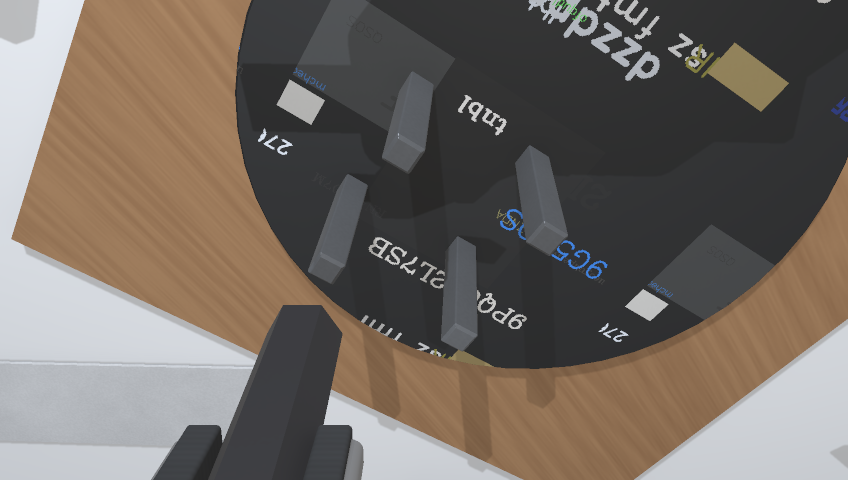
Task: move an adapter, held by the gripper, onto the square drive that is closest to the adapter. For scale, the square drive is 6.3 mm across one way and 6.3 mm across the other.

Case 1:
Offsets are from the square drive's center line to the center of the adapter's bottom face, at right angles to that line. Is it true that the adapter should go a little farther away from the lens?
No
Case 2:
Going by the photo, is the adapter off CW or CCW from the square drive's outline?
It's off 32° CCW.
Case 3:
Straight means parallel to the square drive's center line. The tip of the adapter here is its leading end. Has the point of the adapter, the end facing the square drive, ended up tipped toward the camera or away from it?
Away from it
